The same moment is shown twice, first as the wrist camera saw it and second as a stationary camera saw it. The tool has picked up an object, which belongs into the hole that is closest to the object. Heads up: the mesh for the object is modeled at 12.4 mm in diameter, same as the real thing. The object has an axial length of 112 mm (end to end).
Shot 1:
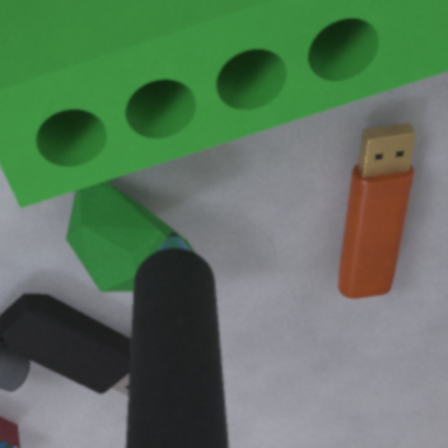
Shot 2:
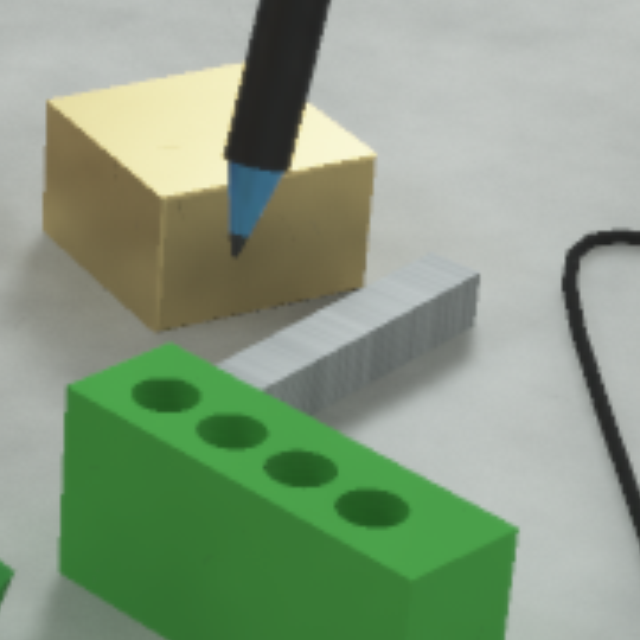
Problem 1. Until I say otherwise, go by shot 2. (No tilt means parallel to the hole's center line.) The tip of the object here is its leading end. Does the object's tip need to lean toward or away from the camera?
It needs to lean away from the camera.
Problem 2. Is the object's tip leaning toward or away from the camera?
It's leaning toward the camera.
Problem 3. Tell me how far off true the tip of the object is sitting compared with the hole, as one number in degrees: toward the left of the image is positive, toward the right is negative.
9°
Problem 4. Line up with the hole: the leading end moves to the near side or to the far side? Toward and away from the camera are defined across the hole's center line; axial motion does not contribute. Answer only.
Near side
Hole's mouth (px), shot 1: (160, 109)
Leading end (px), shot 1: (173, 235)
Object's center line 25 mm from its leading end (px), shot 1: (174, 309)
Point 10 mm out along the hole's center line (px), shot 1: (170, 142)
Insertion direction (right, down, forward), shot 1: [-0.16, -0.72, 0.67]
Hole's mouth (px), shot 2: (232, 431)
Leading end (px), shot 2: (234, 256)
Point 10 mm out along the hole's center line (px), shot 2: (235, 384)
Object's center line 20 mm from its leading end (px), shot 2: (259, 149)
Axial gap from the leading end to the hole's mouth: 34.8 mm
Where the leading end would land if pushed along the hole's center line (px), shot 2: (222, 421)
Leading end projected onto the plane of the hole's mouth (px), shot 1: (139, 110)
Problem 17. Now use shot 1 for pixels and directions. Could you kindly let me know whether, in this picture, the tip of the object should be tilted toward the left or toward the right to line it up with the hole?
The tip should be tilted toward the left.
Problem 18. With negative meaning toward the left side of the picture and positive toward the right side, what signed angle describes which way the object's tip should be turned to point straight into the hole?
-6°
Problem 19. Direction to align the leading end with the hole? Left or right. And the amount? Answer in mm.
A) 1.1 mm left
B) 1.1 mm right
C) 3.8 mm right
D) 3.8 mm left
C
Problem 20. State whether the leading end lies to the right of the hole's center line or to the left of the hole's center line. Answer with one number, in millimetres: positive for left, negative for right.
3.8
